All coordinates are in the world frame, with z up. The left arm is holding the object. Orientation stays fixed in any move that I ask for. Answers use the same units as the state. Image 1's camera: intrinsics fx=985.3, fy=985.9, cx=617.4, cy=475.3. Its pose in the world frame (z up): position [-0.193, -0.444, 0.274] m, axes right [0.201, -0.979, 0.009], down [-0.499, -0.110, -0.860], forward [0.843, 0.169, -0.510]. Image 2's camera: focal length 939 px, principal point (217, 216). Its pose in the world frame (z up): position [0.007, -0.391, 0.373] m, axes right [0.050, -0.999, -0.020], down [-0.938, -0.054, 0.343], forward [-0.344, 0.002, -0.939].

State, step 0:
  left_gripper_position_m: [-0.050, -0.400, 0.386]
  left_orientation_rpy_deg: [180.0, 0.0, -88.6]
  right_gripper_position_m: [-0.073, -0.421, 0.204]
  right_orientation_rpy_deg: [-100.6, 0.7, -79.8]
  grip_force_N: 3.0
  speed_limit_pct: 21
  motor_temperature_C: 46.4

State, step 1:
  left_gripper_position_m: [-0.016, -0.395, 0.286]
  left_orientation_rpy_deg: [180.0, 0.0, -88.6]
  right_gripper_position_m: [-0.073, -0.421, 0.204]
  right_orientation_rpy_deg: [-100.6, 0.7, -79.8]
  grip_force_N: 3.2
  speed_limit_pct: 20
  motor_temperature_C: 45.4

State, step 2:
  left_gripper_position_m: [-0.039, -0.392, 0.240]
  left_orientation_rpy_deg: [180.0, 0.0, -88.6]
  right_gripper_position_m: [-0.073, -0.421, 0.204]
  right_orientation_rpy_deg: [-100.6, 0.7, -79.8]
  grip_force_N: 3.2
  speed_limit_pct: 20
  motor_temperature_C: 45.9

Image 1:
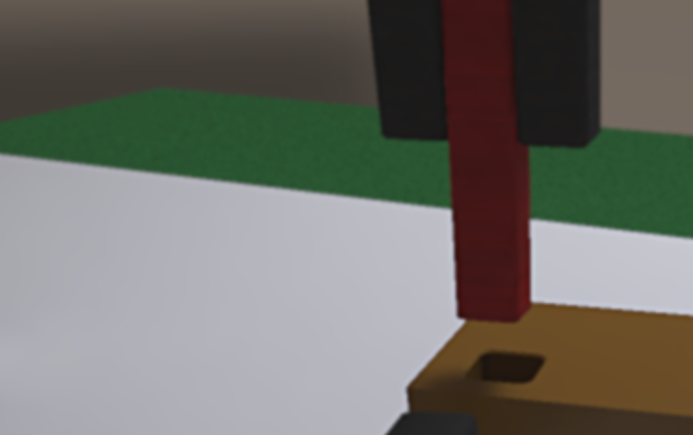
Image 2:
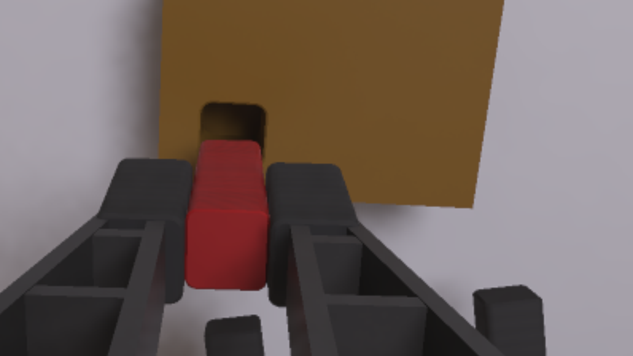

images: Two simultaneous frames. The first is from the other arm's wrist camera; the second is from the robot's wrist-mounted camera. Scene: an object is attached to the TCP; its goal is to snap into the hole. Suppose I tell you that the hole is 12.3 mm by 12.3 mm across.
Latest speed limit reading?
20%
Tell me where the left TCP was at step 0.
[-0.050, -0.400, 0.386]
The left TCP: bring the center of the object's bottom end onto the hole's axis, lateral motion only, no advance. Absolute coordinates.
[-0.036, -0.392, 0.240]
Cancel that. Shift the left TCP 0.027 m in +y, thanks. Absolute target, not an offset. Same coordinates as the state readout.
[-0.039, -0.365, 0.240]
